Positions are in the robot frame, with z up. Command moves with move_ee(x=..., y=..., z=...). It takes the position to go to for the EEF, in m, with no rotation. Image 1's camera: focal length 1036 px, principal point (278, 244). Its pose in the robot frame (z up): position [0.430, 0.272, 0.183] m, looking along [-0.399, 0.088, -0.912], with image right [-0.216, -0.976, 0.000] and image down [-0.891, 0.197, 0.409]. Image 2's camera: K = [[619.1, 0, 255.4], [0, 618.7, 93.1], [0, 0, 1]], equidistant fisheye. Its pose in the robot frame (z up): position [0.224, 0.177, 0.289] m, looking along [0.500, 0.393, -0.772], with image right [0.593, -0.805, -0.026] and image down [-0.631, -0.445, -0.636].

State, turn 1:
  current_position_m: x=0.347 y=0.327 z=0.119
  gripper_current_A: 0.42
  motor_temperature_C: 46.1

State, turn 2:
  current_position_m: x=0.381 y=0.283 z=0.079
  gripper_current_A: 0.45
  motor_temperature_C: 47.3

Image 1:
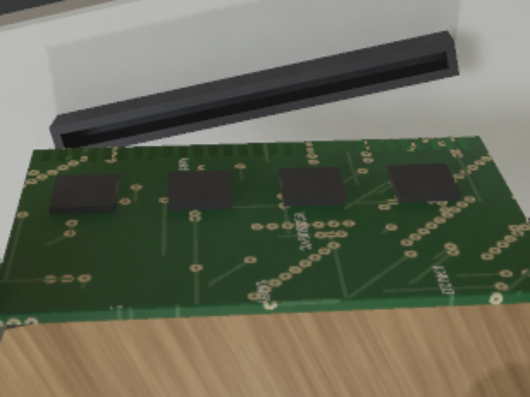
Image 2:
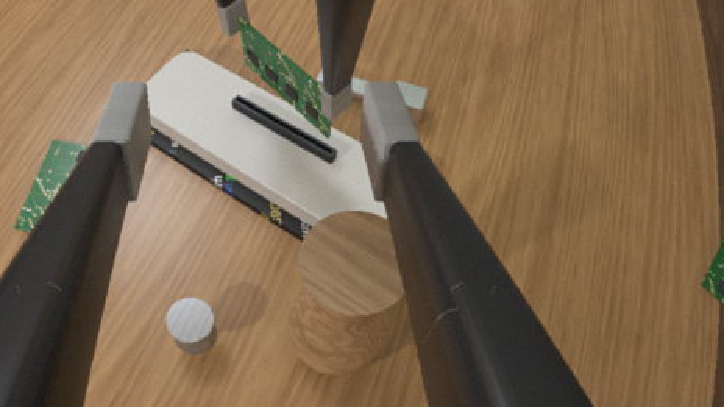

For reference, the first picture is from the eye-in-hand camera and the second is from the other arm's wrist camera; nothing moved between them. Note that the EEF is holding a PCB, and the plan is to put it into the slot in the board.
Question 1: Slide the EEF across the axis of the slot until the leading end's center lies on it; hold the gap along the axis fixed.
move_ee(x=0.381, y=0.285, z=0.079)
